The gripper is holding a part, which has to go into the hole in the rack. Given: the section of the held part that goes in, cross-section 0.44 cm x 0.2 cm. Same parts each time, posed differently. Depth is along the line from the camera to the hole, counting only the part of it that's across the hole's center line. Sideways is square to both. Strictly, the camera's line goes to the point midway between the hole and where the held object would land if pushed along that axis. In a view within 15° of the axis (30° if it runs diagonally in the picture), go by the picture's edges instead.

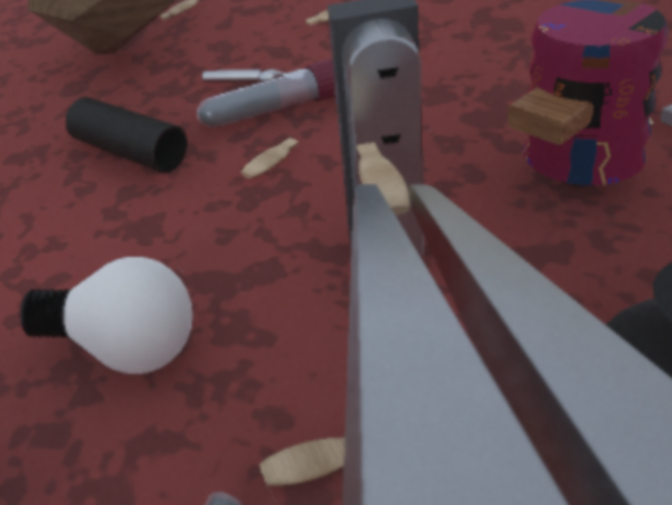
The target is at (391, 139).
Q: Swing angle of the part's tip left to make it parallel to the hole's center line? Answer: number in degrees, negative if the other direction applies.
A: -6
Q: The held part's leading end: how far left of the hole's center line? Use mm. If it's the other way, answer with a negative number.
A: 6.4
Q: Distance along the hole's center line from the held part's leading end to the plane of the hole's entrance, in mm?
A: 7.3 mm

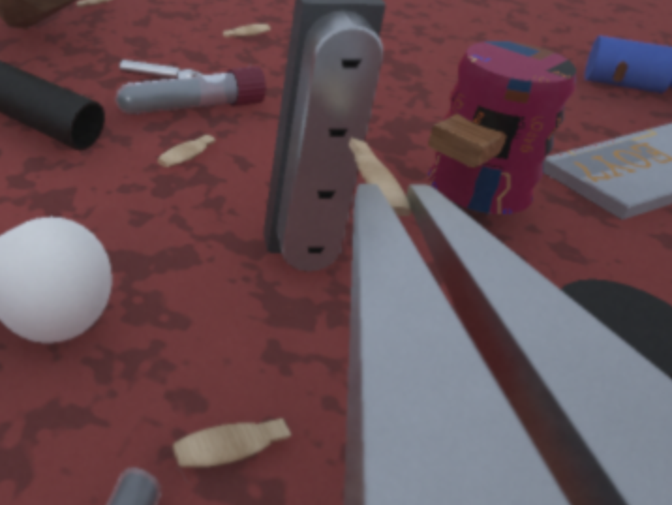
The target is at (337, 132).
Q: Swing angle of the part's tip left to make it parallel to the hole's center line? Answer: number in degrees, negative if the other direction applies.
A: -5
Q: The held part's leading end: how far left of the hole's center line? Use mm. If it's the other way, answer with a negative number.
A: -2.9
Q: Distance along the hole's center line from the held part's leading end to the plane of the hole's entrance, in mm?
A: 8.1 mm

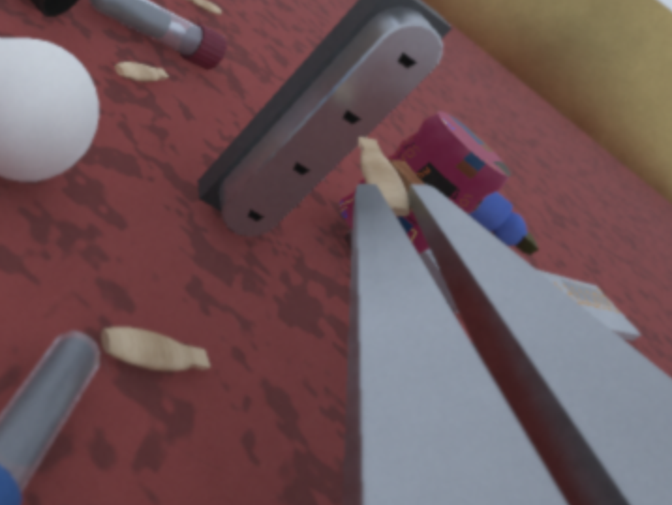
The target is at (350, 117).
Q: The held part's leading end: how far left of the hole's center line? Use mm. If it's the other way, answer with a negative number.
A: -0.6
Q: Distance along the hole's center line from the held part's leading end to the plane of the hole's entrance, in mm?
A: 9.9 mm

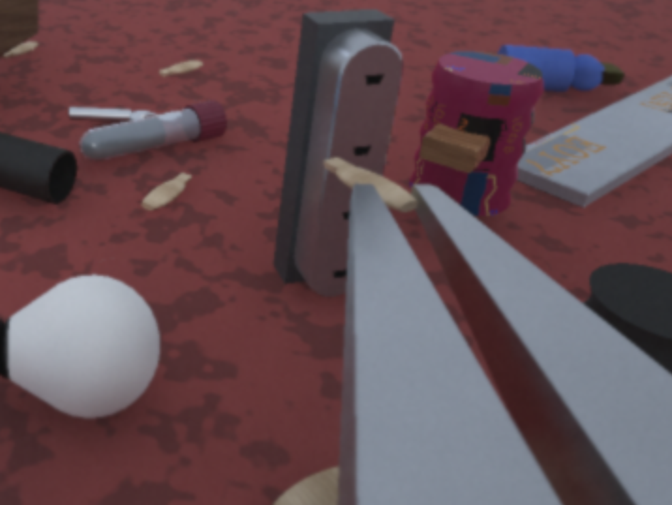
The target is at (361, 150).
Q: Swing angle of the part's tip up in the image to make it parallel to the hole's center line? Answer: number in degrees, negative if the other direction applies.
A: 13
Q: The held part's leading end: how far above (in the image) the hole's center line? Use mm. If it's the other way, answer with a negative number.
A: -7.5
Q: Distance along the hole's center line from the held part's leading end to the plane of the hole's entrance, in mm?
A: 4.5 mm
